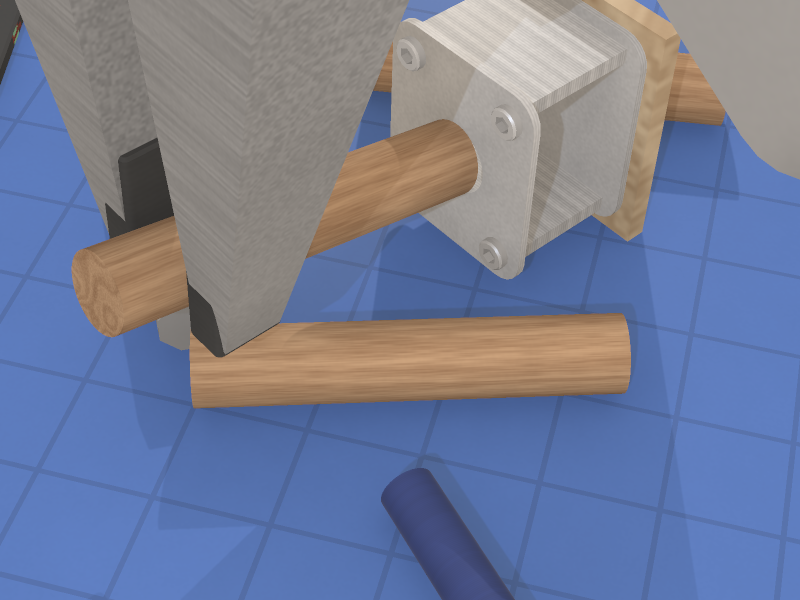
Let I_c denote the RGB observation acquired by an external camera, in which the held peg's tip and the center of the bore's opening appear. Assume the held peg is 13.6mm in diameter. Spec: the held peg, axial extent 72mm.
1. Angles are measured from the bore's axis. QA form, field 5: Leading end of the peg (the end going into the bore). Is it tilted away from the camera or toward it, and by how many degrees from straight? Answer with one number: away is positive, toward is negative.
8°

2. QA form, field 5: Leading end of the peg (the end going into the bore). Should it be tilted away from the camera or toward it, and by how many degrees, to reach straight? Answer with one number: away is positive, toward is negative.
-8°

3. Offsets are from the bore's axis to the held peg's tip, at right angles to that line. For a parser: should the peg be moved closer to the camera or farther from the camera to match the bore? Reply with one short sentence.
It should be moved farther from the camera.

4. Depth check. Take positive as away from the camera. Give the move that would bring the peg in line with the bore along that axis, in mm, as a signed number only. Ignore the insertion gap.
+1

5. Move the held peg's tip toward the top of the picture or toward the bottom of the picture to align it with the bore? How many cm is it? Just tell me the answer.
0.0 cm

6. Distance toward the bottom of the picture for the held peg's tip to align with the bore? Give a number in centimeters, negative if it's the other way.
0.0

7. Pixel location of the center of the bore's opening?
[455, 156]

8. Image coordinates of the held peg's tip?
[450, 157]

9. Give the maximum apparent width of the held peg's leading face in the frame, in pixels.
78 px

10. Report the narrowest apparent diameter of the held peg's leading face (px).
50 px

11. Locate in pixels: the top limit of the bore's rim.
[435, 122]

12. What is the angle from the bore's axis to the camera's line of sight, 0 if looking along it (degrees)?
58 deg

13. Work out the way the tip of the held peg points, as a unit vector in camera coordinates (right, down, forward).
[0.73, -0.33, 0.59]

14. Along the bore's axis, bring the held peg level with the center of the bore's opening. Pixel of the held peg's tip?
[456, 153]

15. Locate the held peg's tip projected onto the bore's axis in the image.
[449, 160]
